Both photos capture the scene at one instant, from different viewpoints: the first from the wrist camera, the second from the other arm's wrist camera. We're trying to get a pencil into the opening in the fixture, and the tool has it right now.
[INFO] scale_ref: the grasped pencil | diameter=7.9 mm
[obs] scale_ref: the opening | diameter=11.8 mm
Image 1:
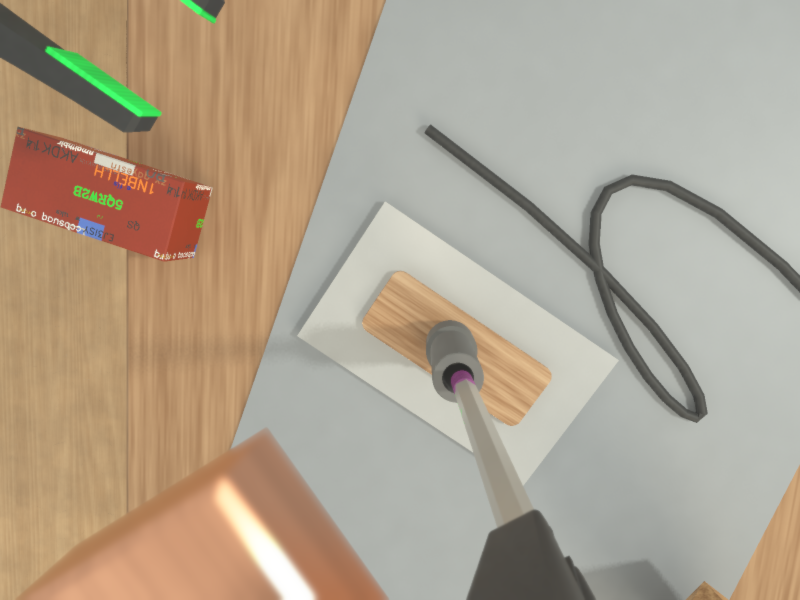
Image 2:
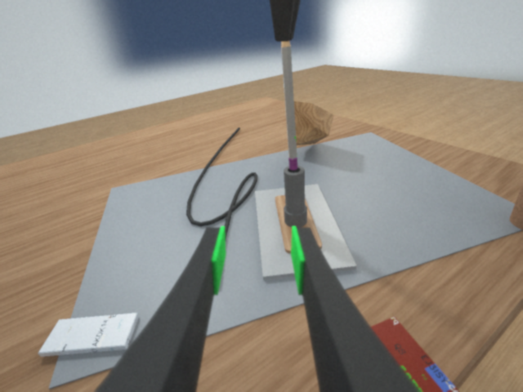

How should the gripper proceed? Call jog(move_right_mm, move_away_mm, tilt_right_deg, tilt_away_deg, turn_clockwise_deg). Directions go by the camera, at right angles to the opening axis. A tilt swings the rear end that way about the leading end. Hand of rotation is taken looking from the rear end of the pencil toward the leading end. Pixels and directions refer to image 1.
jog(-1.0, -0.9, -2, -1, 0)
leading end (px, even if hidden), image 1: [461, 380]
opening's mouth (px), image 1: [458, 378]
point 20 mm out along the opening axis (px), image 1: [462, 395]
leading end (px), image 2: [293, 168]
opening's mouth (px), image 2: [294, 169]
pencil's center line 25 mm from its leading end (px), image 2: [291, 142]
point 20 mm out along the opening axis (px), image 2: [293, 149]
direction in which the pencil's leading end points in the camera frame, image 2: [0.12, 0.87, 0.48]
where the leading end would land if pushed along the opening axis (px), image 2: [293, 169]
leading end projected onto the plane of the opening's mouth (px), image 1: [461, 380]

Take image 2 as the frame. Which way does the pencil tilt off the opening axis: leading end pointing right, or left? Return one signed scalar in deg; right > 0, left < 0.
1
